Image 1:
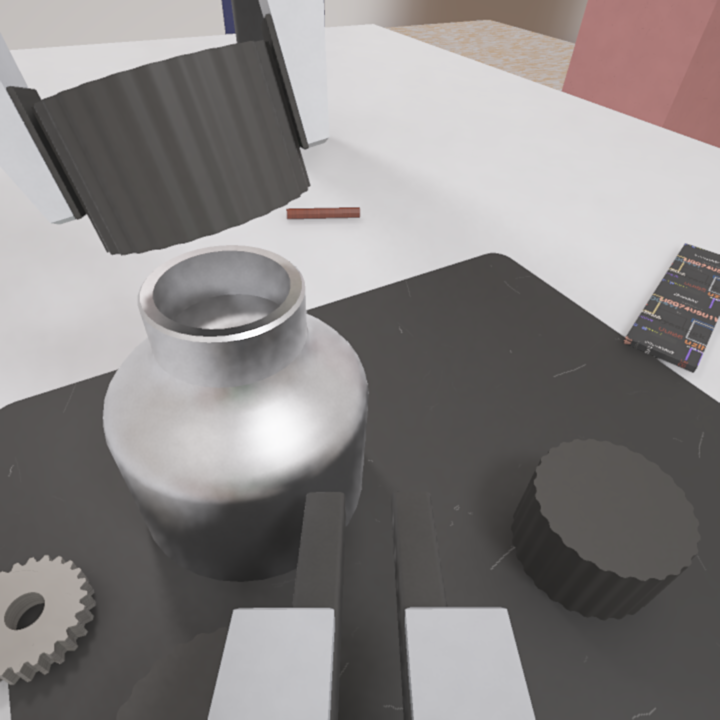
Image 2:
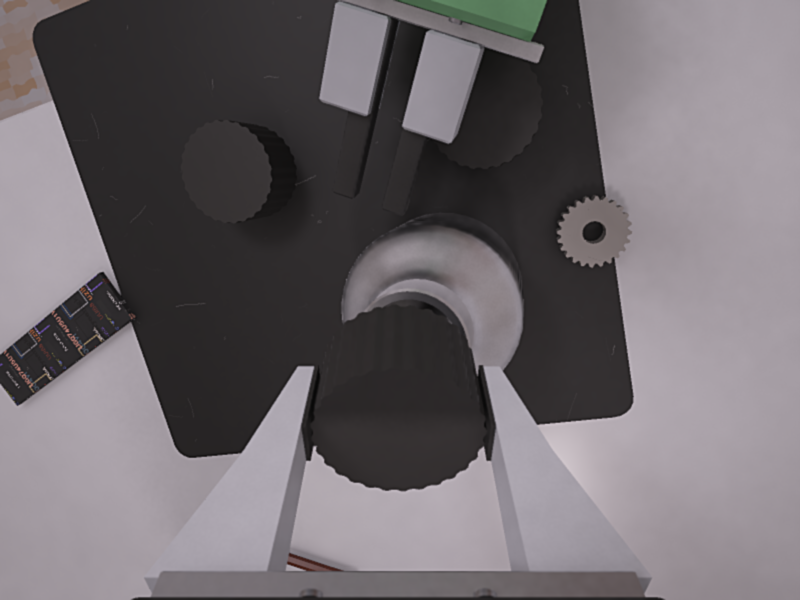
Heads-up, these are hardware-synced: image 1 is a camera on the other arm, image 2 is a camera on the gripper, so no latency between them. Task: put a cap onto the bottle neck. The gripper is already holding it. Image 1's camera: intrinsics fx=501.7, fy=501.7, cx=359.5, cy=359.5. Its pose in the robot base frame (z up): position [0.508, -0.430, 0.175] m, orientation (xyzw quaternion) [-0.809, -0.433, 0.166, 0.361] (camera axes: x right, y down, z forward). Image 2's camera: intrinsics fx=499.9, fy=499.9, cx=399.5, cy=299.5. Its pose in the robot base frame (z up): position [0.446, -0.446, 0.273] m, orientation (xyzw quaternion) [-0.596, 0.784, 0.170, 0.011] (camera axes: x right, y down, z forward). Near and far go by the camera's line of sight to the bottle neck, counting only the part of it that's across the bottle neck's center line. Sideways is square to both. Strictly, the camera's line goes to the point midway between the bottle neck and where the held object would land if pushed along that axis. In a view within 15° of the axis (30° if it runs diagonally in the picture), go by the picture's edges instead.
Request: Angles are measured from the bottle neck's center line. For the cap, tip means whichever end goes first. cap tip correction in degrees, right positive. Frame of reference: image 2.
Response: 19
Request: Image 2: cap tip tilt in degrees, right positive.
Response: -19
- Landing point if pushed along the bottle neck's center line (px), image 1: (223, 285)
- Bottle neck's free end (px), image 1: (223, 285)
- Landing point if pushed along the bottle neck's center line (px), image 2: (411, 345)
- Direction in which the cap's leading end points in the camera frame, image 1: [0.25, 0.84, 0.48]
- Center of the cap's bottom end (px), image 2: (398, 367)
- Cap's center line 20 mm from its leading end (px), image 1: (177, 129)
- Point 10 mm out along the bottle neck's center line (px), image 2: (405, 355)
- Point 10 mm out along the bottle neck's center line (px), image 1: (217, 254)
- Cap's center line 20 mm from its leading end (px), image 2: (398, 408)
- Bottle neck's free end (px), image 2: (411, 345)
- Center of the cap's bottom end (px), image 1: (210, 214)
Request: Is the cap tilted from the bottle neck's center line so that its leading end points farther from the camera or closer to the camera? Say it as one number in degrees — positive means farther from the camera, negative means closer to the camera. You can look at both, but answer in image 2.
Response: -10
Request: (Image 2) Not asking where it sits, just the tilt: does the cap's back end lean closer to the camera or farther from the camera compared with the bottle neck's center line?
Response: Farther
